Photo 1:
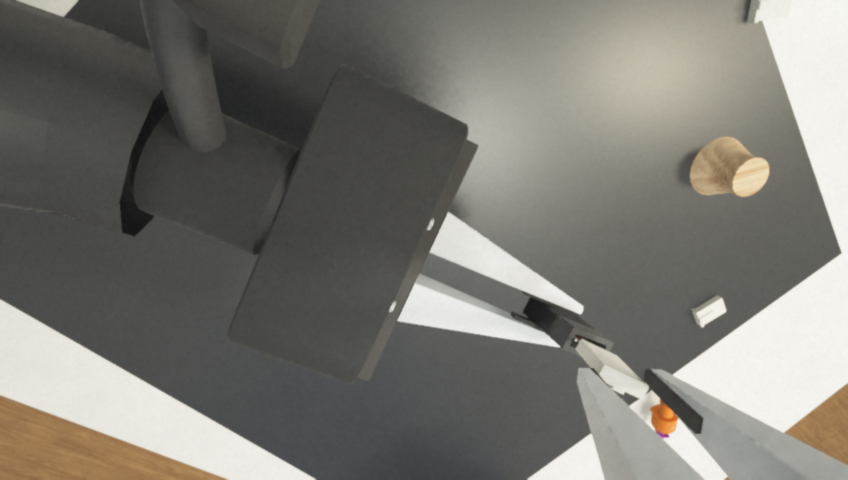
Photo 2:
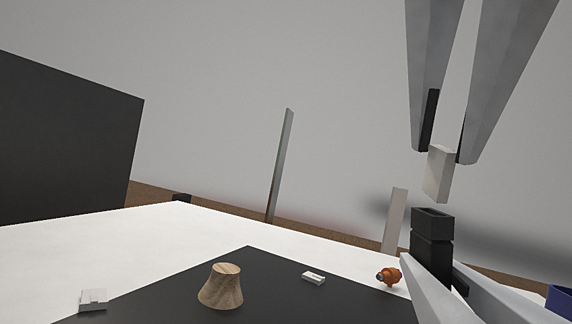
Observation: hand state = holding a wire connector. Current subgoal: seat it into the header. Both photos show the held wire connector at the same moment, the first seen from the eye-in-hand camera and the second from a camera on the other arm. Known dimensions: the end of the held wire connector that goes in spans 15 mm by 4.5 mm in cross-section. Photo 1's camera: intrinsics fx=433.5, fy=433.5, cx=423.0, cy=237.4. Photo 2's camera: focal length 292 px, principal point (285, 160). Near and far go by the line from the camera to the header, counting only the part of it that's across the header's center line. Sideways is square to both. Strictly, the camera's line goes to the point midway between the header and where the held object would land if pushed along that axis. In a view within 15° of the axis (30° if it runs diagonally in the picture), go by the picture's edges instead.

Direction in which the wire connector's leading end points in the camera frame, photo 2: [-0.05, 0.96, 0.27]
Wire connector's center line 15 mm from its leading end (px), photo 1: (614, 372)
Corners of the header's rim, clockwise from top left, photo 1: (575, 333), (607, 345), (600, 357), (569, 345)
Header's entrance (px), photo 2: (431, 211)
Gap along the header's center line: 6.9 mm
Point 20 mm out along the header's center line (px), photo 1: (623, 374)
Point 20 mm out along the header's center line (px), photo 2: (433, 166)

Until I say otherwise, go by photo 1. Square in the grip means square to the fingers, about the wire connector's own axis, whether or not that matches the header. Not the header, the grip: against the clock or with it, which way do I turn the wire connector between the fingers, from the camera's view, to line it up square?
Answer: against

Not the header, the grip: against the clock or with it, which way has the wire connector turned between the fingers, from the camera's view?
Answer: with
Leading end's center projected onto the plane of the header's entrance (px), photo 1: (584, 343)
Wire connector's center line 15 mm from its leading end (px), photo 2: (440, 163)
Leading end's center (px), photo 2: (433, 196)

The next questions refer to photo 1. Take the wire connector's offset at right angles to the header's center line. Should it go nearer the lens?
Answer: No

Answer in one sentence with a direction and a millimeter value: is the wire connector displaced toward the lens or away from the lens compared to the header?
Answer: It is displaced 2.1 mm toward the lens.
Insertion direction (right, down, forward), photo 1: [-0.23, -0.25, 0.94]
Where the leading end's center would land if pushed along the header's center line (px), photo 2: (432, 212)
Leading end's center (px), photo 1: (596, 352)
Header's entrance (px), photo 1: (588, 345)

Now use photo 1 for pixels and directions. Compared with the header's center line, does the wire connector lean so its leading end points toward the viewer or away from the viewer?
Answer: Away
